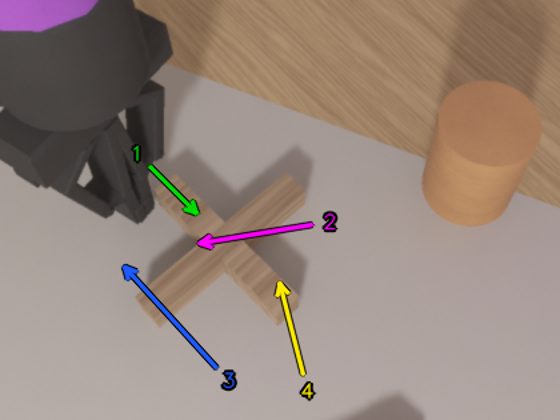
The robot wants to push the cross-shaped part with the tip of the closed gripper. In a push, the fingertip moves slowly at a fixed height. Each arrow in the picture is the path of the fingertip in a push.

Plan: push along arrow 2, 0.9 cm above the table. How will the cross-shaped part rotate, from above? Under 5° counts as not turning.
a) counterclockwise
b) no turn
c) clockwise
a
